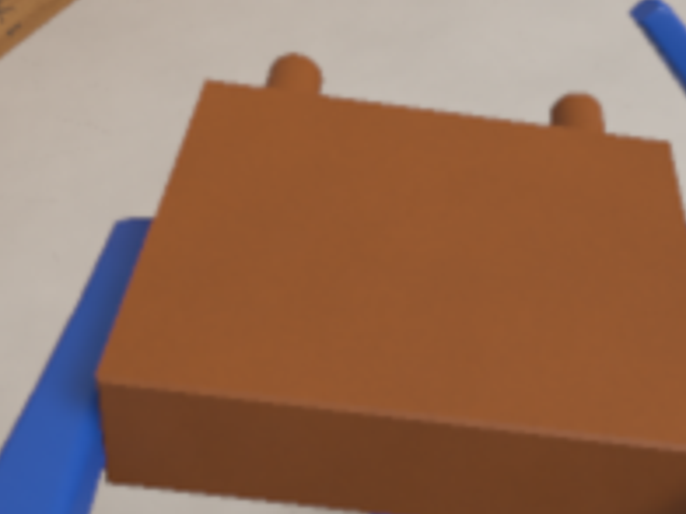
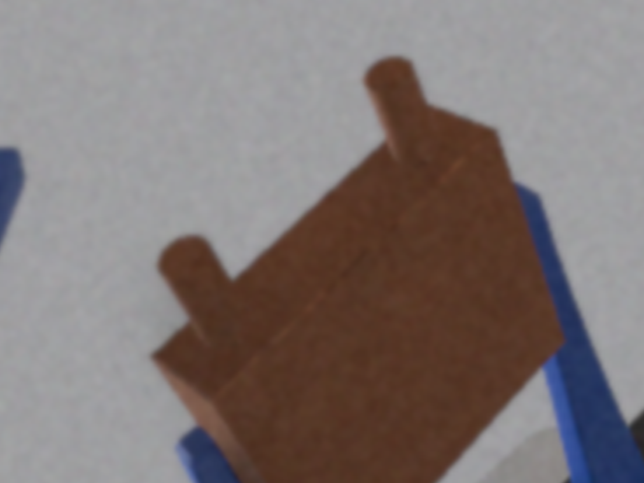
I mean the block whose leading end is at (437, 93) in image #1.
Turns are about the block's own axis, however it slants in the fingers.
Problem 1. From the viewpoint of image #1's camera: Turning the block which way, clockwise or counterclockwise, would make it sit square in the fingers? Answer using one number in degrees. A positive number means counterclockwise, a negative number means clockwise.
6.8
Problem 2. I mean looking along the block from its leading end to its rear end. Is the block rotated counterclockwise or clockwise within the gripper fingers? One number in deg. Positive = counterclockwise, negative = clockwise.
6.8
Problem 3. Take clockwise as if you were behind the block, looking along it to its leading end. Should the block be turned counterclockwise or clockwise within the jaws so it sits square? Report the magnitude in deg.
6.8° counterclockwise
